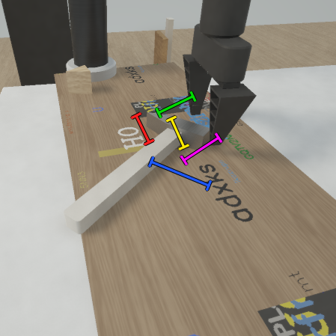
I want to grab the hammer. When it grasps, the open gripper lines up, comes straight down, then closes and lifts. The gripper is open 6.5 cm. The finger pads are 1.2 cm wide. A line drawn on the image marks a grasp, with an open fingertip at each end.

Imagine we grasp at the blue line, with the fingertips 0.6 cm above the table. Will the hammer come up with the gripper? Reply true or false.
false
